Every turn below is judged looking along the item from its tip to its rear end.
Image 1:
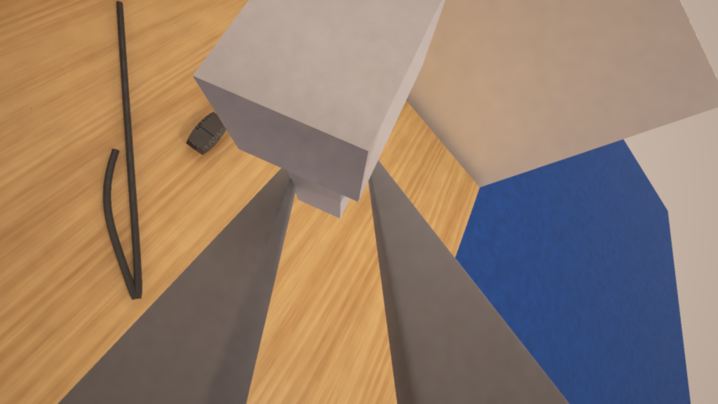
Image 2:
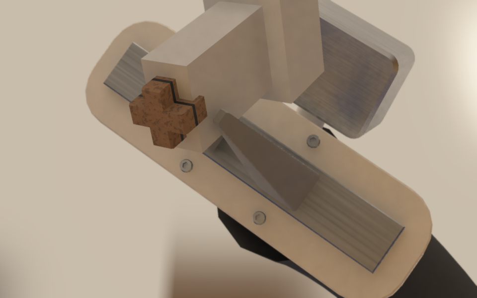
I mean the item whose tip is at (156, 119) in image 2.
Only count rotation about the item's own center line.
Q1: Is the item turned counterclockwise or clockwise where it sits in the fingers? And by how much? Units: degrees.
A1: 26° counterclockwise

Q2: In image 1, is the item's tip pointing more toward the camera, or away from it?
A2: away
